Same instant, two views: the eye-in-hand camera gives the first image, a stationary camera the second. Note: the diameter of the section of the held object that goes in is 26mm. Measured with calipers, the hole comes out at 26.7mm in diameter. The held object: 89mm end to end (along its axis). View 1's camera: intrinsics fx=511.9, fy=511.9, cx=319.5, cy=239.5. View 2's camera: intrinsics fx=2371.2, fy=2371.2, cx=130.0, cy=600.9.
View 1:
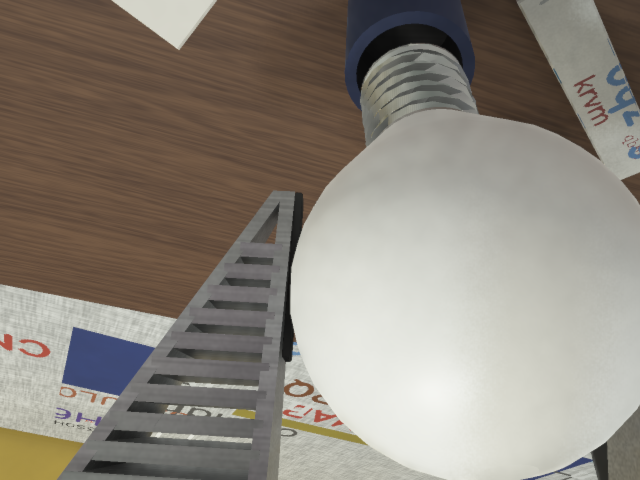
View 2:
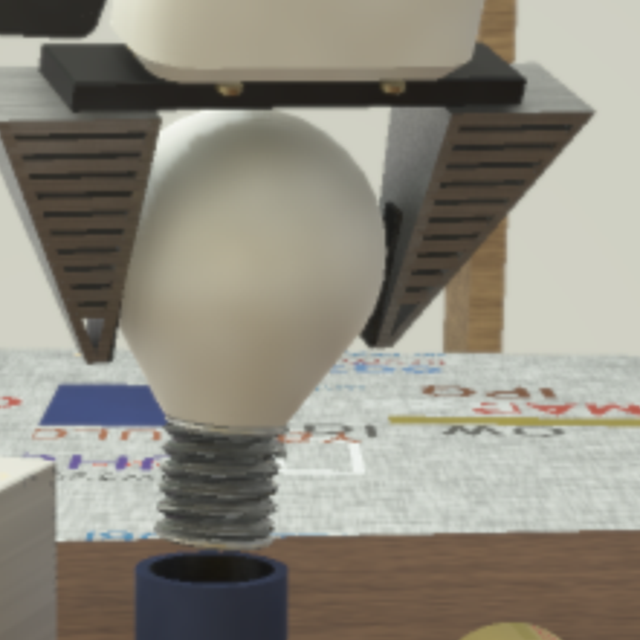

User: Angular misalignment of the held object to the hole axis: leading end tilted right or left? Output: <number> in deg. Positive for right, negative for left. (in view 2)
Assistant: -5
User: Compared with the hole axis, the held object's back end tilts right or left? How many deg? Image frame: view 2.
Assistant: right, 5 degrees
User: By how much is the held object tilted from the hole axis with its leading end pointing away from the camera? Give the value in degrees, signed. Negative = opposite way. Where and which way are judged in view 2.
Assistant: -2
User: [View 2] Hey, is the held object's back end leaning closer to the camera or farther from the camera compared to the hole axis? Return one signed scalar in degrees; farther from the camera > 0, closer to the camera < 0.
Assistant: 2
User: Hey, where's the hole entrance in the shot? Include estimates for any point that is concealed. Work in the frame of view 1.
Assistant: (408, 74)
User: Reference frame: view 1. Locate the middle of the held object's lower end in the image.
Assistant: (411, 88)
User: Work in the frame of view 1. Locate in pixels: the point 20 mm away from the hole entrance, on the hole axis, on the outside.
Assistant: (413, 122)
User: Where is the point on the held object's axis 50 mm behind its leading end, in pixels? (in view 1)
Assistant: (450, 247)
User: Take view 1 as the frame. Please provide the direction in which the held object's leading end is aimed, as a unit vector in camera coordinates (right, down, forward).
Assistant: [-0.03, -0.77, 0.64]
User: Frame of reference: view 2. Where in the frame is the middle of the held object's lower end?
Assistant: (213, 538)
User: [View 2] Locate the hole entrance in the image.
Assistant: (211, 568)
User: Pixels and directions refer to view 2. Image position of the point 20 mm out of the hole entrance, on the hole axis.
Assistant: (212, 475)
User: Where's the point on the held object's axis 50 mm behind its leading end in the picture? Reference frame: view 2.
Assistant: (236, 301)
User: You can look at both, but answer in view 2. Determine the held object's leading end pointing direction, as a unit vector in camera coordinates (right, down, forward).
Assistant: [-0.09, 0.97, 0.23]
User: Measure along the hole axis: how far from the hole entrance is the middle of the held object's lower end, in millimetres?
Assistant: 6 mm
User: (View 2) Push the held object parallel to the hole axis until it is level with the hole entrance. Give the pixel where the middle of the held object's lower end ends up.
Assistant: (213, 568)
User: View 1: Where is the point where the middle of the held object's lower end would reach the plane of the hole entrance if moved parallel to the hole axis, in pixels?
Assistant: (410, 74)
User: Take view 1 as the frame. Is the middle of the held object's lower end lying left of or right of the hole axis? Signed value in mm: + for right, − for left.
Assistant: 0
